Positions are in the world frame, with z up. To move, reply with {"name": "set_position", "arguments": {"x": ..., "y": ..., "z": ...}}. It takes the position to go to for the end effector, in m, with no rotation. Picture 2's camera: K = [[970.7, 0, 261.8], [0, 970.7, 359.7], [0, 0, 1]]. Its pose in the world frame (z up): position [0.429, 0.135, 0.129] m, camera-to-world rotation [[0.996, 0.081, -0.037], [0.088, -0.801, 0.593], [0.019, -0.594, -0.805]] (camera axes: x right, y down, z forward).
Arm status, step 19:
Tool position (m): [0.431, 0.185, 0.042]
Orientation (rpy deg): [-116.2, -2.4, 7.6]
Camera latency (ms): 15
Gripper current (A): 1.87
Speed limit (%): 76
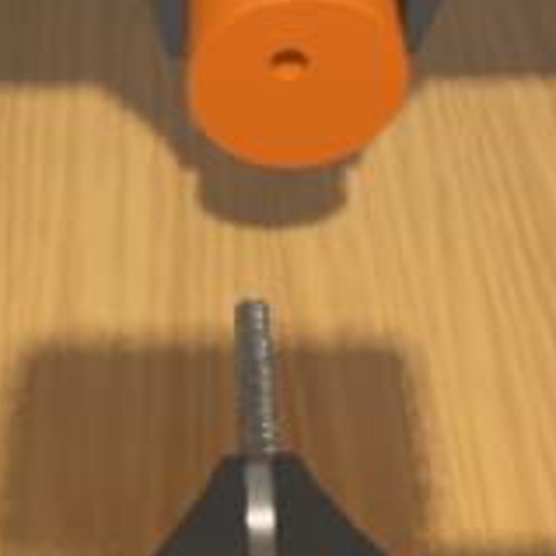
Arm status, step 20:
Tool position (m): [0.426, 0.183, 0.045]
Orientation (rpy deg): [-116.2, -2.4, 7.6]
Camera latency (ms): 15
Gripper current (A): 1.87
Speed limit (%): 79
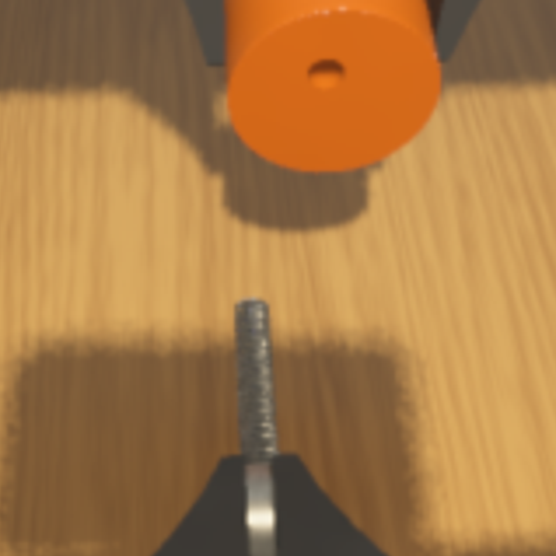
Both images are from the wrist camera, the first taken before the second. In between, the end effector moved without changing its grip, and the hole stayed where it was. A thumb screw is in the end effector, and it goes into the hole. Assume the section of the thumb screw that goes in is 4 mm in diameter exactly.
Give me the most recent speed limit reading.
79%
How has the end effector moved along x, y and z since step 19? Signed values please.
[-0.005, -0.002, 0.003]
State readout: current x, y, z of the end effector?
[0.426, 0.183, 0.045]
